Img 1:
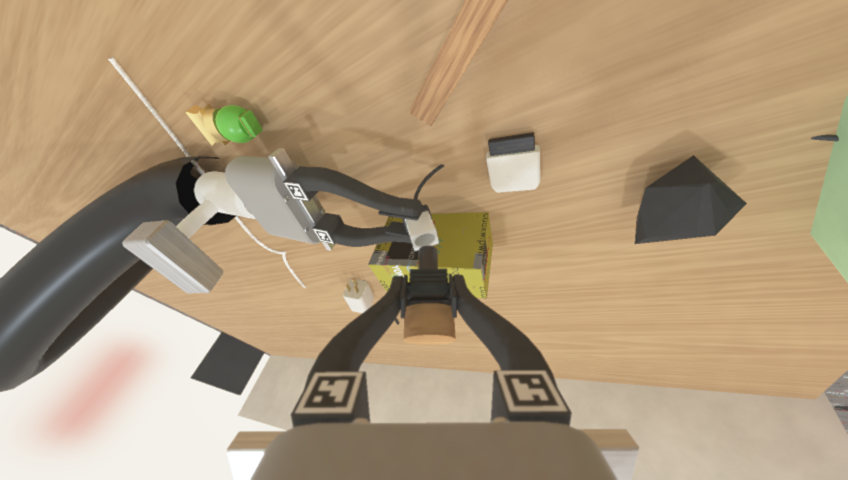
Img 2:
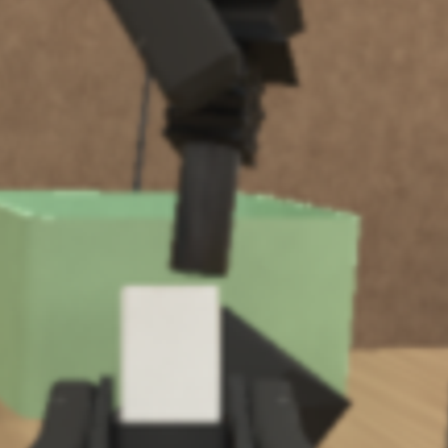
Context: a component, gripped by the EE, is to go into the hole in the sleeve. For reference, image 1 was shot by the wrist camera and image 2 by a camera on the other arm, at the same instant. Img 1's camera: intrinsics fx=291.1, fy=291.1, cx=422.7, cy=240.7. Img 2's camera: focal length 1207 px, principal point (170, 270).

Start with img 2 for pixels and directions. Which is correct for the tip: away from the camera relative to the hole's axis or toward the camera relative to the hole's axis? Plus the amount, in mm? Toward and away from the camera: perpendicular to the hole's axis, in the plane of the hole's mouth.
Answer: Away, 0.1 mm

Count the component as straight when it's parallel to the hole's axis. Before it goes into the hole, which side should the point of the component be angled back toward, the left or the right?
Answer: It should be angled back toward the right.

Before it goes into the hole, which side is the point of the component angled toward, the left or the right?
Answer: It's angled toward the left.

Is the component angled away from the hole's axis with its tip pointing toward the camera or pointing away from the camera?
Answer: Away

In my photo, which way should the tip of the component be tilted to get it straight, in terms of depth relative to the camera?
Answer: Toward the camera

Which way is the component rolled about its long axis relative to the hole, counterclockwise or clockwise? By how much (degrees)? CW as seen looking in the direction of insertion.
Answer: Clockwise, 8.5 deg
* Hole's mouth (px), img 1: (424, 240)
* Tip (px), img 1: (428, 249)
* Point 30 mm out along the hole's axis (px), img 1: (437, 273)
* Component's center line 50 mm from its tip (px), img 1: (429, 320)
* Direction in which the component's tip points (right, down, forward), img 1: [0.00, -0.79, 0.61]
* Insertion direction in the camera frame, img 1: [-0.24, -0.67, 0.71]
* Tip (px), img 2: (198, 273)
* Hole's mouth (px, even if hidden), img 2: (170, 304)
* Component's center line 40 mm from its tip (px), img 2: (225, 21)
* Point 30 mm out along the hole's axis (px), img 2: (170, 128)
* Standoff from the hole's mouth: 5.1 mm
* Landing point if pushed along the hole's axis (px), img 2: (198, 305)
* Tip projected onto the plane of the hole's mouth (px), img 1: (426, 244)
